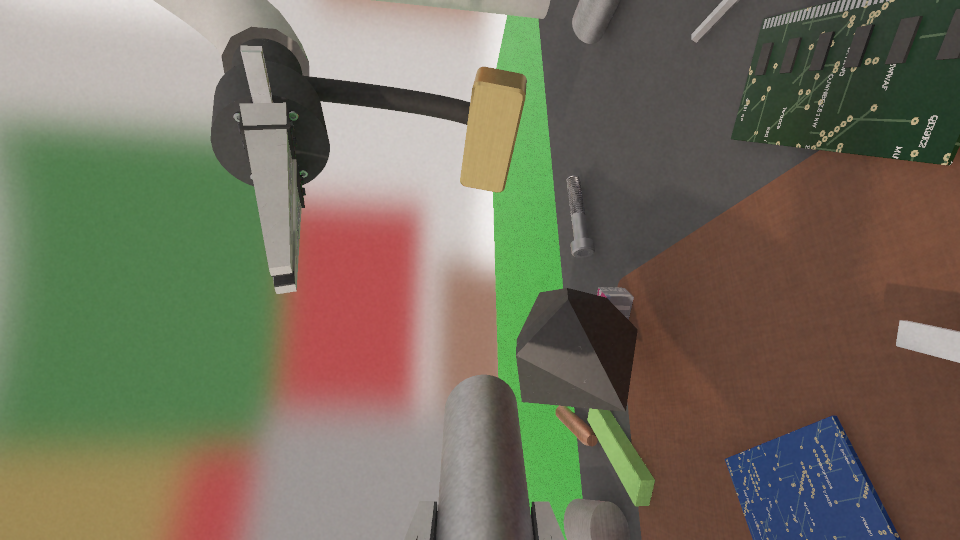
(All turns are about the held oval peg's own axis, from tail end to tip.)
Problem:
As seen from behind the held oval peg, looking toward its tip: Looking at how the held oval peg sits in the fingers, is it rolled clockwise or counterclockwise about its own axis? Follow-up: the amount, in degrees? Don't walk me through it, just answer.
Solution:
6° clockwise
